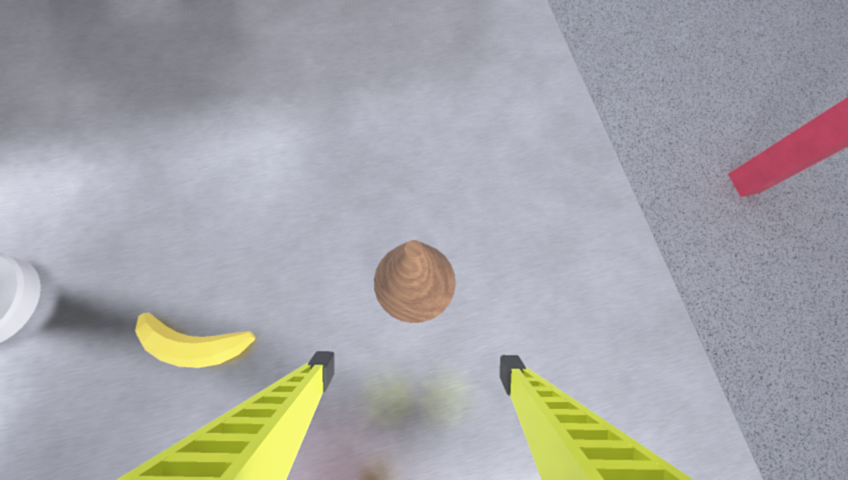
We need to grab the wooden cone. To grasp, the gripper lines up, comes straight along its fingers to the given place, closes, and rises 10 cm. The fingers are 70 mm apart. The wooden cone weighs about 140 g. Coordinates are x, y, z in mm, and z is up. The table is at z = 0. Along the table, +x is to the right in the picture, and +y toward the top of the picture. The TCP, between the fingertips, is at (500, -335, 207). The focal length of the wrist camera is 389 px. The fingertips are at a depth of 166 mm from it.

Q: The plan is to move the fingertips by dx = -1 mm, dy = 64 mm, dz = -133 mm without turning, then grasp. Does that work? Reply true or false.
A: false

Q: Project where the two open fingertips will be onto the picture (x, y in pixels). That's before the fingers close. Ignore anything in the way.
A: (372, 283) and (459, 285)

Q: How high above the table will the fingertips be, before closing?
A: 75 mm

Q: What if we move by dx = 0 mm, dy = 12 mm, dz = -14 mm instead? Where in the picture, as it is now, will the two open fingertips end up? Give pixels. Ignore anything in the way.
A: (342, 337) and (491, 340)

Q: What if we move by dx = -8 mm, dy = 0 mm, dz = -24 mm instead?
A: (327, 364) and (472, 367)

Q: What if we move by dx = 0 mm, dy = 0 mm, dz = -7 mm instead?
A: (338, 363) and (496, 366)

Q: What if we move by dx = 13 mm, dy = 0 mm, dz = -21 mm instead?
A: (371, 364) and (518, 367)

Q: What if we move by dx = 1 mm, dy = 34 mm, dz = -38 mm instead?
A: (354, 300) and (482, 303)

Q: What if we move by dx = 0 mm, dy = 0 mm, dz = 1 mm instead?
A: (334, 363) and (500, 366)

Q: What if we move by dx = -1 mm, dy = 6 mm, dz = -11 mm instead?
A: (337, 349) and (490, 352)

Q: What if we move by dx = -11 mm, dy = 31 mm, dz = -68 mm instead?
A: (342, 312) and (456, 315)
